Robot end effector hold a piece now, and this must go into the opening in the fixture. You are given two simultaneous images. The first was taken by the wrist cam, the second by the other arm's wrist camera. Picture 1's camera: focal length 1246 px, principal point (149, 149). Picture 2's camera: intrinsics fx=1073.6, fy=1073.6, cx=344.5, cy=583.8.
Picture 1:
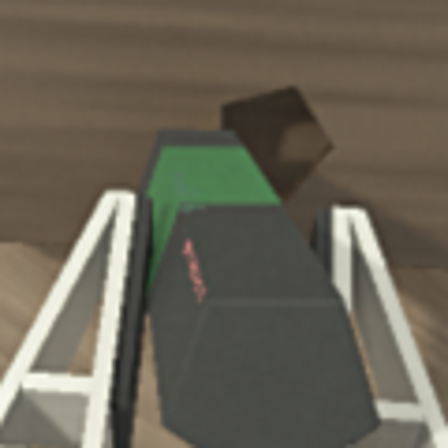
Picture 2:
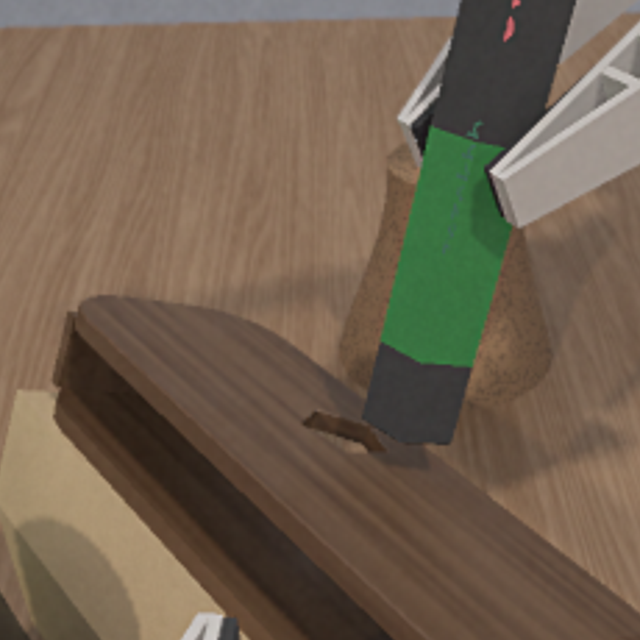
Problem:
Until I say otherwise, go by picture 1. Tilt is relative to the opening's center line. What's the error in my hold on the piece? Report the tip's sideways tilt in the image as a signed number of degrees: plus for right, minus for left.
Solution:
-5°

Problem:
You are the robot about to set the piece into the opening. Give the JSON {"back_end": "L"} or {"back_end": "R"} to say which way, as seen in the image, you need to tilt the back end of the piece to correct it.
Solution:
{"back_end": "L"}

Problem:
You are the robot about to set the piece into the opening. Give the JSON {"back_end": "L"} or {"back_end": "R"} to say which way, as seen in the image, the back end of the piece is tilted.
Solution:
{"back_end": "R"}

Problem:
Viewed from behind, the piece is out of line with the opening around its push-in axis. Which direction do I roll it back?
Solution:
Counterclockwise

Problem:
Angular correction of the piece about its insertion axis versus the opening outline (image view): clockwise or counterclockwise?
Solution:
counterclockwise

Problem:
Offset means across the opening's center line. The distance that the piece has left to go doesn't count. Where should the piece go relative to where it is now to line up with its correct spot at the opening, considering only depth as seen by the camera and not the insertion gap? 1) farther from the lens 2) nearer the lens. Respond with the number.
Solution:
2

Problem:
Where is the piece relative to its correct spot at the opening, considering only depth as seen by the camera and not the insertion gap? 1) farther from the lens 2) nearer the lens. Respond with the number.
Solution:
1

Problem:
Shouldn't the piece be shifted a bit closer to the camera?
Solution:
Yes

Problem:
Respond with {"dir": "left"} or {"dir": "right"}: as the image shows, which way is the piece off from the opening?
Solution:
{"dir": "left"}

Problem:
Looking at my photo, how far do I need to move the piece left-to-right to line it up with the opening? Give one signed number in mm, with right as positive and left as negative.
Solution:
+11 mm

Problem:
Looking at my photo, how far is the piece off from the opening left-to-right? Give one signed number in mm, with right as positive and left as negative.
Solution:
-11 mm

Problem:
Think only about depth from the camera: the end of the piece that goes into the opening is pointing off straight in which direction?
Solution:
Away from the camera

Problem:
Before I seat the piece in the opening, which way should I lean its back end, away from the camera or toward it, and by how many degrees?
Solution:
Away from the camera, by 6 degrees.

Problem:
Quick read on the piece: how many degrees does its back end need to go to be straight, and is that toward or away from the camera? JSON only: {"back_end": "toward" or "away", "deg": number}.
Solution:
{"back_end": "away", "deg": 6}
